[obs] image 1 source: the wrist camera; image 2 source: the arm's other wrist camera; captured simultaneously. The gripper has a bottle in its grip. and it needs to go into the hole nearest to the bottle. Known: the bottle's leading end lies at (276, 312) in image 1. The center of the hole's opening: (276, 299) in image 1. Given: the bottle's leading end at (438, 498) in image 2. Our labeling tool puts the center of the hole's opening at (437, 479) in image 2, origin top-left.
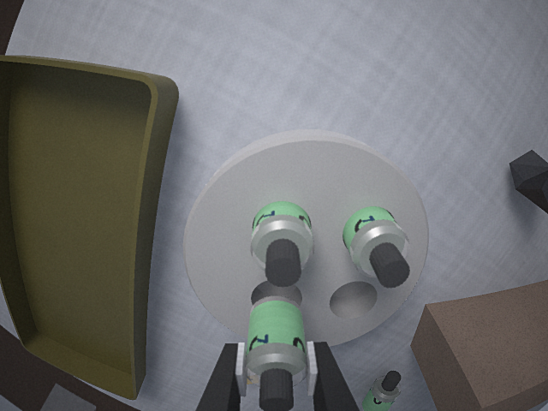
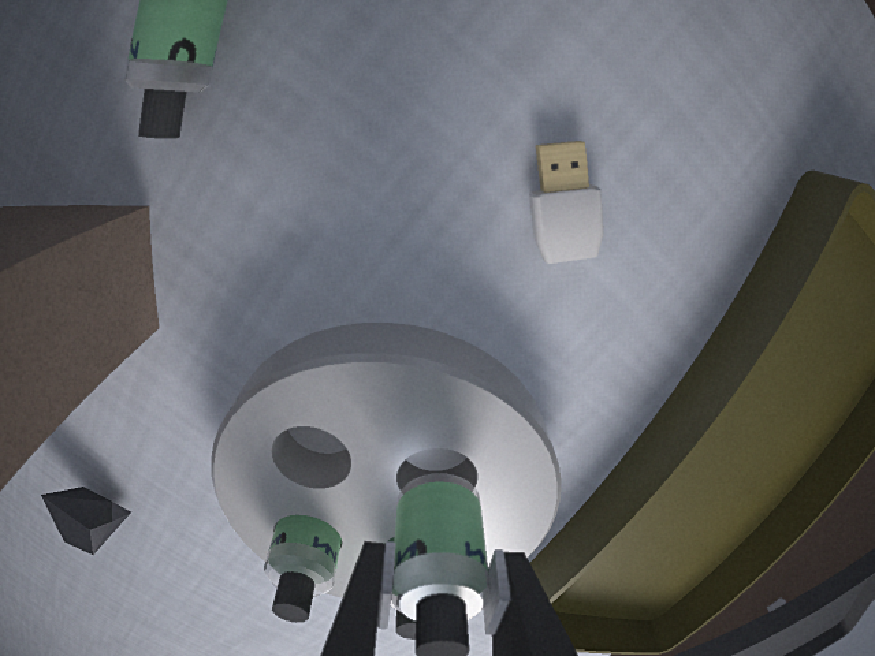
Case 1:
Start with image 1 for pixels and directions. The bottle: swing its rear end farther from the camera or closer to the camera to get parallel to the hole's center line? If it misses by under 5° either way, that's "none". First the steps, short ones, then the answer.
If it were straight, the bottle would be seen about 43° from end-on
It's seen about 43° from end-on
Its rear end leans 43 - 43 = 0°
Answer: none

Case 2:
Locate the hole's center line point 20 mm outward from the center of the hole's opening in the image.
(276, 330)

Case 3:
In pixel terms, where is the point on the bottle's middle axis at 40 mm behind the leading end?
(276, 388)

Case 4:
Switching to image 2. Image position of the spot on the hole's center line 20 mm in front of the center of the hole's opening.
(438, 531)

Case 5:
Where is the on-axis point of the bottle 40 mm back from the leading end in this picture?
(441, 625)

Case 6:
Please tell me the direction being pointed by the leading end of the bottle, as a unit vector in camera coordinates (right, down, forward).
[-0.01, -0.42, 0.91]

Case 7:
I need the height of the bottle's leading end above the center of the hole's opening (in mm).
8.1 mm

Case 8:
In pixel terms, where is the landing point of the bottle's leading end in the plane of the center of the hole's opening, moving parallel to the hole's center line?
(438, 478)

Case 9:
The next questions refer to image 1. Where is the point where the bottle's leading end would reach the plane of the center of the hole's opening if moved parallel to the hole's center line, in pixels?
(276, 300)

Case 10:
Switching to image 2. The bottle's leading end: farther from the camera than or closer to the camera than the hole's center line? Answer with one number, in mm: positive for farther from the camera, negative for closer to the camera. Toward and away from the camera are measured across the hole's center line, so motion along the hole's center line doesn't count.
-0.5
